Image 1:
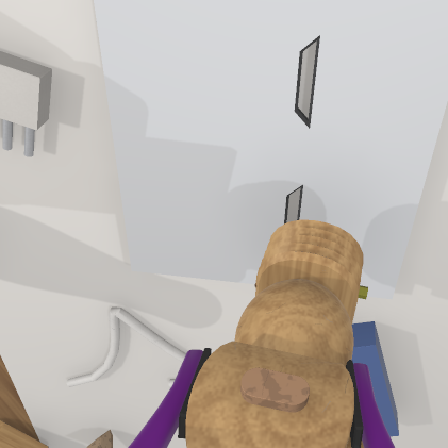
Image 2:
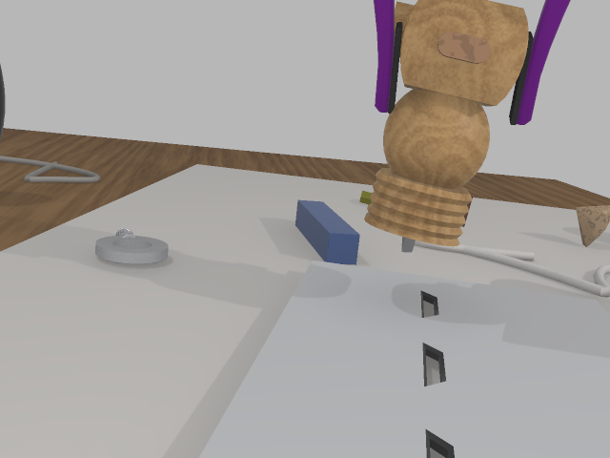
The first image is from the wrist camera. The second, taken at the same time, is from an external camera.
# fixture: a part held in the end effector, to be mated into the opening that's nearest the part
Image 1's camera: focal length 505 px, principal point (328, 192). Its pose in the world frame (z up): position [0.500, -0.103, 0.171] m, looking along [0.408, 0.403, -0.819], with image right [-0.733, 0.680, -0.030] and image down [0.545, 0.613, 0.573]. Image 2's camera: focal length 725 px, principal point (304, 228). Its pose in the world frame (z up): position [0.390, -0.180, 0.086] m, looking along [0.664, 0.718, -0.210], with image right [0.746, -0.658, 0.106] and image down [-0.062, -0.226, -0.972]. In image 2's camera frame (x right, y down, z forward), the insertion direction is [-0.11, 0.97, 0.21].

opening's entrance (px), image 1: (292, 218)
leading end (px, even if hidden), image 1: (316, 255)
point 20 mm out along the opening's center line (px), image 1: (287, 250)
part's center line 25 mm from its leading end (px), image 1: (304, 305)
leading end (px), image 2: (406, 246)
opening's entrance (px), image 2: (429, 304)
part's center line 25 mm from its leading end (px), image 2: (424, 180)
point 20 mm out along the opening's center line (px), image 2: (437, 252)
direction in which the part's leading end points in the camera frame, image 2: [-0.23, 0.95, 0.19]
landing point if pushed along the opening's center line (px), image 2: (399, 300)
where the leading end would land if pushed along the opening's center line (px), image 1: (319, 221)
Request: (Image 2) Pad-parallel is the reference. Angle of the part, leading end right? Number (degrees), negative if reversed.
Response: -8
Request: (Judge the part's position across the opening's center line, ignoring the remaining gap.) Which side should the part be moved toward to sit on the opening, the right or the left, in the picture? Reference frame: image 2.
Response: right
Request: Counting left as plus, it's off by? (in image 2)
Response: 11.3 mm
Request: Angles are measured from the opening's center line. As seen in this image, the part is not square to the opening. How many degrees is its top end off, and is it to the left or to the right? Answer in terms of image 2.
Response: 7 degrees, to the right
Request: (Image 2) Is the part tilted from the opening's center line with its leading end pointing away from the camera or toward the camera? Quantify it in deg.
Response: toward, 2°
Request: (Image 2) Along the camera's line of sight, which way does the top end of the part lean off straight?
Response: Away from the camera
